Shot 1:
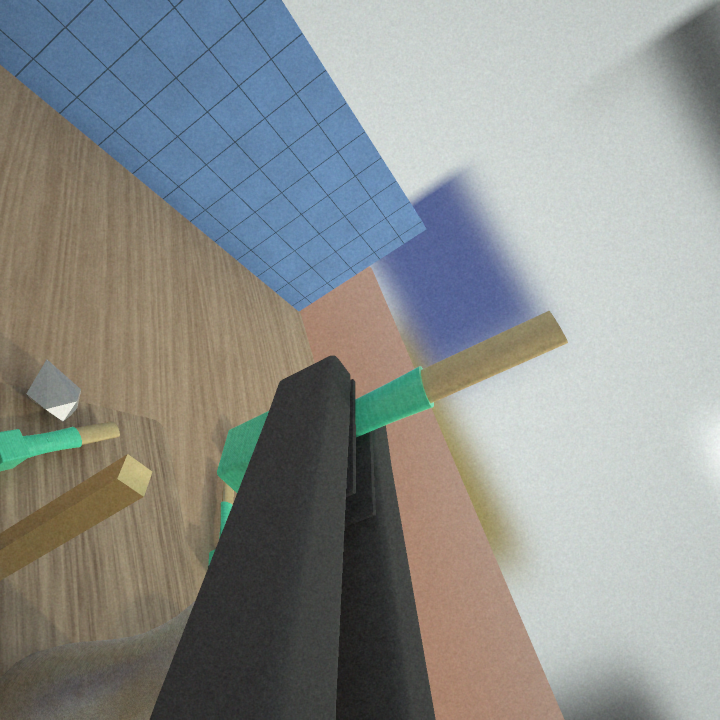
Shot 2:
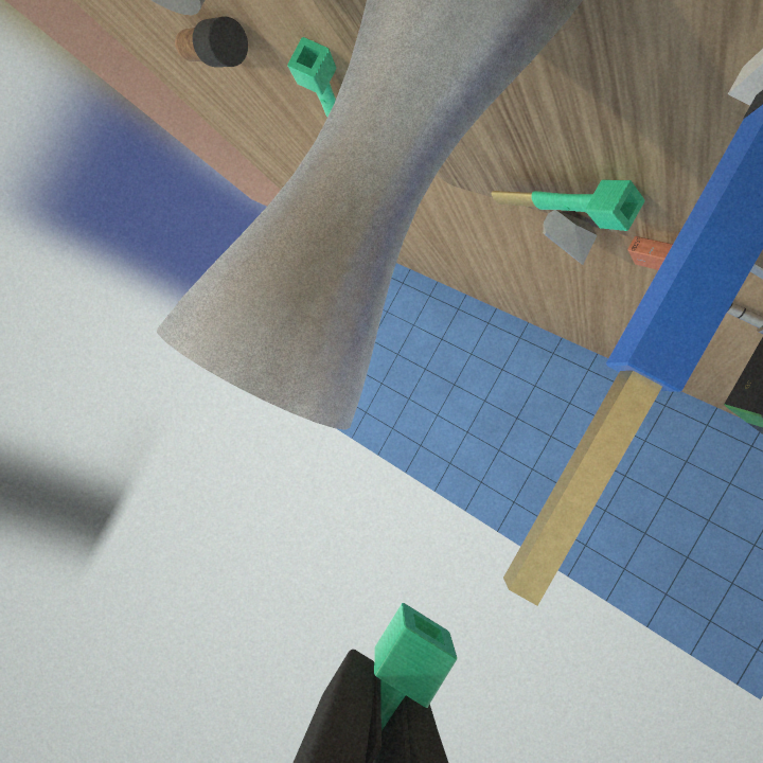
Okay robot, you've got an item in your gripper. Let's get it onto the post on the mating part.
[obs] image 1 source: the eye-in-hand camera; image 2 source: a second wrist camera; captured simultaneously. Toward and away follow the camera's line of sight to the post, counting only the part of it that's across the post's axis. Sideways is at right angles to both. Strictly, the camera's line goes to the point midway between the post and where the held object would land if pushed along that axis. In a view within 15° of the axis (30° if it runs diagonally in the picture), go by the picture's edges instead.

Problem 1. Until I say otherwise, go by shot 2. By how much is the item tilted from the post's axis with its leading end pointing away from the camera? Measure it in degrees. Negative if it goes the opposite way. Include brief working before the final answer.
Leading end at [428, 628]
20 mm back along its center line: [391, 690]
If it were straight, that would be at [394, 689]
The difference has a component of 2.5 px towards the camera
At about 1.79 px/mm, that's 2.5 / 1.79 = 1.4 mm
Its tail end leans asin(1.4 / 20) = 4° that way, so its leading end points away from the camera
Answer: 4
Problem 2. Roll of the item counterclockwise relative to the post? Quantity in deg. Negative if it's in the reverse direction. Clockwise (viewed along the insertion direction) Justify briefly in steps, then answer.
Across its leading end, its midline runs from [403, 612] to [454, 644]
Matched to the post, that would run from [403, 612] to [454, 645]
So it's rolled about 2° clockwise
Answer: -2
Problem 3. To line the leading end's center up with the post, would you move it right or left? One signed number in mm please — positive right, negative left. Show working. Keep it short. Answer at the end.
Leading end at [428, 628], post at [519, 591]
Gap along the axis ≈ 22.1 mm
Pushed straight on, it lands at [467, 560]
Its miss has a component of 61.3 px left
Scale that way ≈ 3.84 px/mm
Offset = 61.3 / 3.84 = 16.0 mm
Answer: 16.0
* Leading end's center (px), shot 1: [242, 469]
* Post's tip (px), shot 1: [135, 475]
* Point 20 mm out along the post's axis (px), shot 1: [191, 441]
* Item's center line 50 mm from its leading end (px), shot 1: [406, 395]
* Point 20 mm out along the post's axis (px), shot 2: [484, 653]
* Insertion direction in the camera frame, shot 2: [0.48, -0.88, -0.04]
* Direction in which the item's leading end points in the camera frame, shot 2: [0.53, -0.85, 0.02]
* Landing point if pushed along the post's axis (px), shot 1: [182, 503]
